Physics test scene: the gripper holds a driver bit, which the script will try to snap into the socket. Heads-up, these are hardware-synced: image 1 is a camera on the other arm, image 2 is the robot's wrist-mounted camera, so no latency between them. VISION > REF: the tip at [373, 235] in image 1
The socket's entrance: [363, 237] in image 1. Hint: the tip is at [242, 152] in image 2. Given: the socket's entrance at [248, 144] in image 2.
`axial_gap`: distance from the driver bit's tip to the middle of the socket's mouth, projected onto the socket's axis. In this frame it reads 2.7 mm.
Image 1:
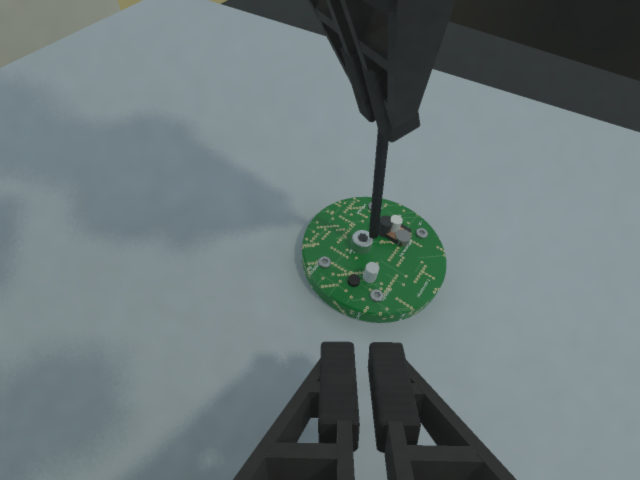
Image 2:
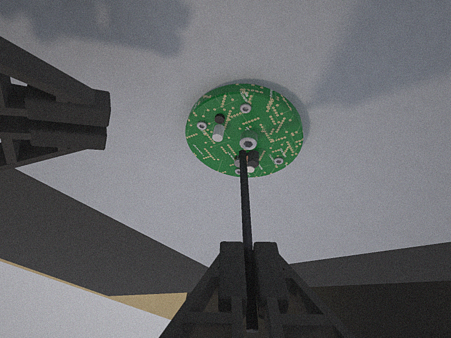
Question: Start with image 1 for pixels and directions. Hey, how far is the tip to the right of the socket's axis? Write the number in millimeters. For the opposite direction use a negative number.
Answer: 4

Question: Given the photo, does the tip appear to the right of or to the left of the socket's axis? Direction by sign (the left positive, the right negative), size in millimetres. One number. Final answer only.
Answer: -4

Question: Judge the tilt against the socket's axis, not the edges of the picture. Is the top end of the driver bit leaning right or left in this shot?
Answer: Left.

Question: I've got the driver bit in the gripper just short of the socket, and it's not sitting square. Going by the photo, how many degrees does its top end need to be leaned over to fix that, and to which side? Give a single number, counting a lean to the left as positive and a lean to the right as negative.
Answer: -8°

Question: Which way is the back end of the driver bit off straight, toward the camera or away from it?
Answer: Away from the camera, by 3°.

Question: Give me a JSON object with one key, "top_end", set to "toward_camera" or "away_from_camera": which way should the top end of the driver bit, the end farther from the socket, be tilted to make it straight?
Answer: {"top_end": "toward_camera"}
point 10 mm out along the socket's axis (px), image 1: [367, 222]
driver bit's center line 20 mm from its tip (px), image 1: [376, 198]
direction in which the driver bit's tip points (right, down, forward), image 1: [0.04, 0.67, 0.74]
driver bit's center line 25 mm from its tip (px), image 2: [244, 191]
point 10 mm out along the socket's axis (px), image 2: [246, 159]
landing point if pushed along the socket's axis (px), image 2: [243, 148]
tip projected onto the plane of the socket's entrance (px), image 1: [372, 239]
